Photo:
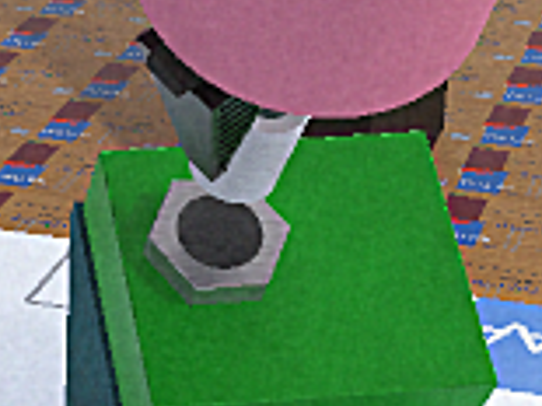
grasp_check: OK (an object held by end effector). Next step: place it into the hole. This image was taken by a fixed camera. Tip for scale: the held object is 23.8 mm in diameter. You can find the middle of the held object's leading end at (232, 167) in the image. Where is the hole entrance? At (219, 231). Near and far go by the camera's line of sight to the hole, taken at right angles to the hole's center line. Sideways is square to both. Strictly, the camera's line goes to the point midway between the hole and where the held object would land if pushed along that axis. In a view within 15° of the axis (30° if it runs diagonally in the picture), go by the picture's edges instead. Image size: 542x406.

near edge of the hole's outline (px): (206, 265)
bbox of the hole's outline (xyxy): [176, 194, 263, 268]
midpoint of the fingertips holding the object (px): (249, 133)
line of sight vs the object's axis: 42 deg
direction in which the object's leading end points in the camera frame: [-0.15, 0.55, 0.82]
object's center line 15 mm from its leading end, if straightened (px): (244, 134)
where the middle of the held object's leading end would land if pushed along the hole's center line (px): (209, 226)
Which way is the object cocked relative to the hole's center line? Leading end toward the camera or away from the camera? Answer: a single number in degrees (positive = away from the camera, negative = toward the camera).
-6
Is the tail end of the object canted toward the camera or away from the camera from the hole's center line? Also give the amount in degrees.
away, 6 deg
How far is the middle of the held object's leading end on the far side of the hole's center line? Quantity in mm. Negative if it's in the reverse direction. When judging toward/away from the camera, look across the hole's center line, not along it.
0.1
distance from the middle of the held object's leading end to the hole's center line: 3.1 mm
